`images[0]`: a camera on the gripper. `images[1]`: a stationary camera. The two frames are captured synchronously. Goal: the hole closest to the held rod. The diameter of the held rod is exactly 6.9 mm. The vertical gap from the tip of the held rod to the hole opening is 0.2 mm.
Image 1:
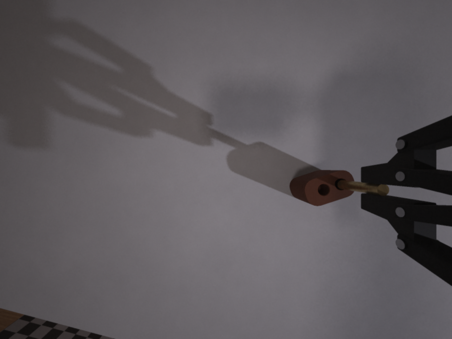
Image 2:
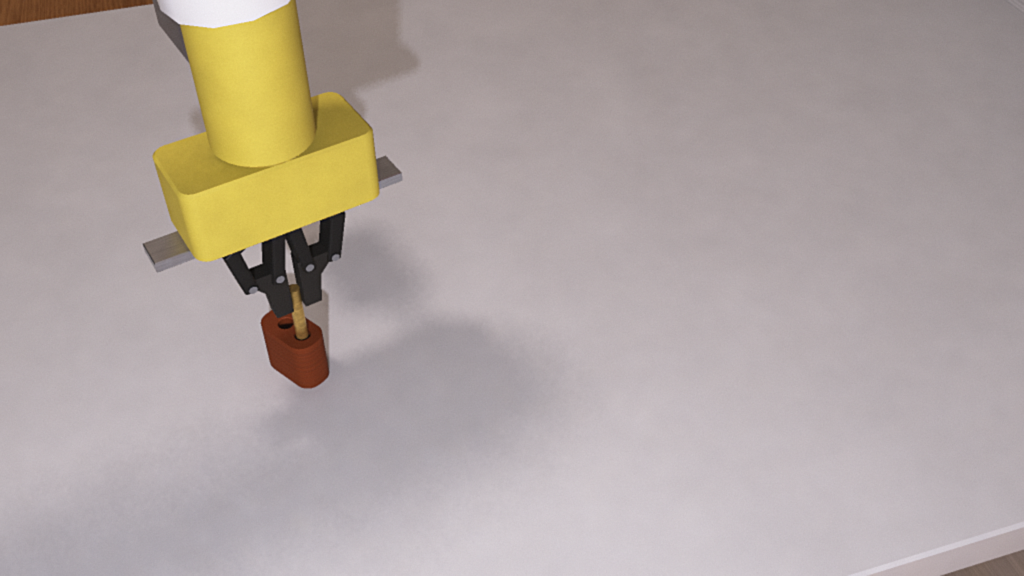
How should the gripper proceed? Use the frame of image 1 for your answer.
It's lined up and straight, so push it straight in.
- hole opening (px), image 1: (341, 184)
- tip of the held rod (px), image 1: (341, 184)
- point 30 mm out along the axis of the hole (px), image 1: (372, 188)
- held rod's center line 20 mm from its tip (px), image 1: (361, 187)
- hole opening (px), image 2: (302, 334)
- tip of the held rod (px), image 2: (302, 334)
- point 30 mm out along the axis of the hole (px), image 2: (294, 296)
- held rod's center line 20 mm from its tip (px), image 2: (297, 309)
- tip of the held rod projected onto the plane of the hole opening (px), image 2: (302, 335)
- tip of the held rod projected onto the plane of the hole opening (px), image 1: (341, 184)
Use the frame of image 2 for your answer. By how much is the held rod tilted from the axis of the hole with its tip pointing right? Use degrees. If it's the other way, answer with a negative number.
0
